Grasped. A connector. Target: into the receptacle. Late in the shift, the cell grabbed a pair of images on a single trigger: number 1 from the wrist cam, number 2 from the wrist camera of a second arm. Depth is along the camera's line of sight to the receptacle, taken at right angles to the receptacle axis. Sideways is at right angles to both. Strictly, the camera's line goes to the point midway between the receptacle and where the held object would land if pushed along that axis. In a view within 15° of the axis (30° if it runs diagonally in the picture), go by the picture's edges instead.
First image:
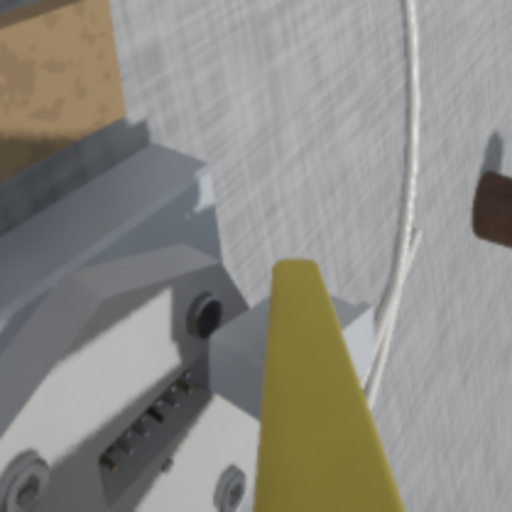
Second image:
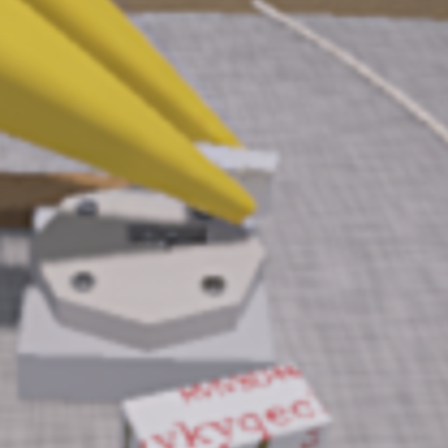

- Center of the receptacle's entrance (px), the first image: (160, 424)
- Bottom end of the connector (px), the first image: (255, 330)
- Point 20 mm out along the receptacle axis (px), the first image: (266, 507)
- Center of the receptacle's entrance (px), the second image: (167, 234)
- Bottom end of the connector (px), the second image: (229, 204)
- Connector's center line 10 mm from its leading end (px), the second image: (232, 171)
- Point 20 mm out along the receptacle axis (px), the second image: (171, 168)
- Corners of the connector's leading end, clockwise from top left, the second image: (192, 191), (270, 202), (267, 218), (187, 207)
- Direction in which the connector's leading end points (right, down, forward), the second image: [0.06, 0.79, 0.60]
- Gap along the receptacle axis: 5.7 mm
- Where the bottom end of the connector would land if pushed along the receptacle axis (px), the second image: (227, 222)
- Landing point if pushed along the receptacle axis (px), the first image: (228, 315)
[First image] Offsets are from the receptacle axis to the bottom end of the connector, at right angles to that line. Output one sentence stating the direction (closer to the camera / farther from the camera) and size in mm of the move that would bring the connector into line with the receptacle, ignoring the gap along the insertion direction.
Move it 3.6 mm closer to the camera.
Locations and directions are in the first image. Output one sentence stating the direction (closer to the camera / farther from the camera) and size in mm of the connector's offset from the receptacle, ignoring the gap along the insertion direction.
The connector is 3.6 mm farther from the camera.
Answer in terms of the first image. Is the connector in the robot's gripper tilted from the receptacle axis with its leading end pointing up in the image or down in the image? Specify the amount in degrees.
Down, 1°
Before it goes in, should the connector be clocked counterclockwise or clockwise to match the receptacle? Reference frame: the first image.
counterclockwise
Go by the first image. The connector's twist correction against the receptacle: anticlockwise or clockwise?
The twist correction is anticlockwise.
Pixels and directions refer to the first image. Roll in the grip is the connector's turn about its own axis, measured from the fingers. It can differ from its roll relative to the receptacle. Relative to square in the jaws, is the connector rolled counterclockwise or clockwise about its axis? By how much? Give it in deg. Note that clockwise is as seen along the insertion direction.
Clockwise, 12°
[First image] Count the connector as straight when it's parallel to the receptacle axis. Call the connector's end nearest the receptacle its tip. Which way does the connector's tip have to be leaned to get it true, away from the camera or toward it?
Toward
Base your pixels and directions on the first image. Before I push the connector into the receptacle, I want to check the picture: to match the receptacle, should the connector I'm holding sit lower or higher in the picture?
lower
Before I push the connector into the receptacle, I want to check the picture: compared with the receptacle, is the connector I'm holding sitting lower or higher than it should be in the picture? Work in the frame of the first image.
higher
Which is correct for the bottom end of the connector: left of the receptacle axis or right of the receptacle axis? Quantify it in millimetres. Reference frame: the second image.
Right, 15.5 mm
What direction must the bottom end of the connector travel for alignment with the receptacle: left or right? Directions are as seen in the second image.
Left
